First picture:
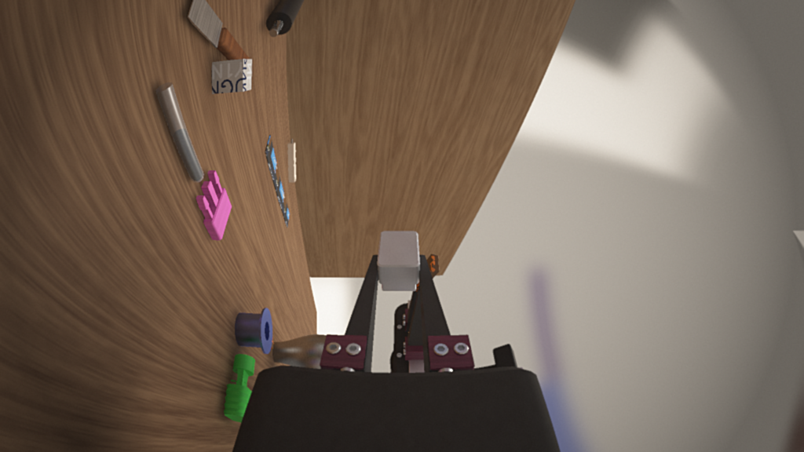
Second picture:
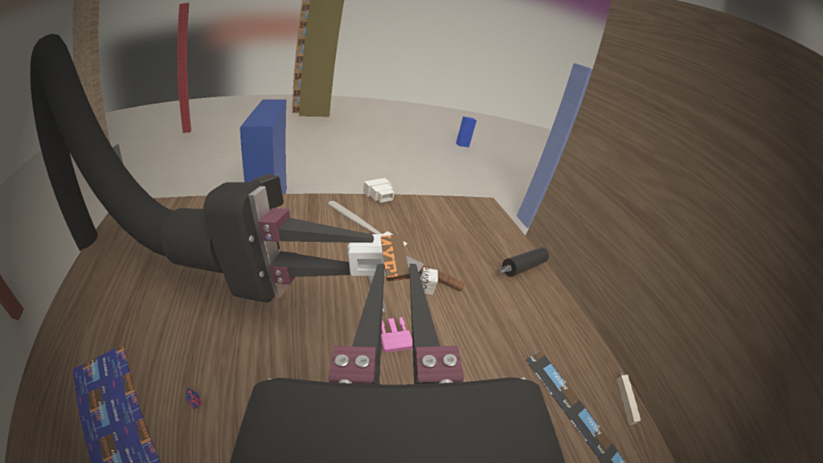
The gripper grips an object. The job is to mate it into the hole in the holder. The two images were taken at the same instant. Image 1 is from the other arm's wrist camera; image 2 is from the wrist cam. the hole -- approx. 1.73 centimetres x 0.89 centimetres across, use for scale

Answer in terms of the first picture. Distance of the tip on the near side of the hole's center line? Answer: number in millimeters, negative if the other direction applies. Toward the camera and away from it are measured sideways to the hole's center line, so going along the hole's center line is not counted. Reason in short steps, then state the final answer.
The first picture: tip at [435, 262], hole at [399, 274]
The second picture: tip at [391, 237], hole at [369, 264]
Let g be the gap along the axis, d the offset away from the first picture's camera, and s the offset to the right in the first picture
s ≈ 24.5 mm
In the first picture it looks -8.4 mm out along the axis: 0.69 g - 0.72 d + 0.07 s = -8.4
In the second picture it looks 11.6 mm across the axis (right is positive): 0.97 d - 0.25 s = 11.6
Solving: g = 4.4 mm, d = 18.3 mm
Answer: -18.3
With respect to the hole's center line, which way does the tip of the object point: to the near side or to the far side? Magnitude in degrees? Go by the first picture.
Near side, 7°
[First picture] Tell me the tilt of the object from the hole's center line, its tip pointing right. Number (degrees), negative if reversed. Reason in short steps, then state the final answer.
Tip at [435, 262]
30 mm back along its center line: [418, 283]
If it were straight, that would be at [432, 289]
The difference has a component of 14.6 px left
At about 1.27 px/mm, that's 14.6 / 1.27 = 11.5 mm
Its tail end leans asin(11.5 / 30) = 23° that way, so its tip points right
Answer: 23
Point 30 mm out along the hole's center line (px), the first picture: [399, 302]
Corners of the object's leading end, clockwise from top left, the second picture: [381, 235], [401, 233], [400, 238], [381, 240]
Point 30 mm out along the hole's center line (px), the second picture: [365, 291]
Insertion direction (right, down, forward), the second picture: [-0.03, -0.48, 0.87]
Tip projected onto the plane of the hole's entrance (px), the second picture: [391, 233]
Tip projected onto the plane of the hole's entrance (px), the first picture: [436, 257]
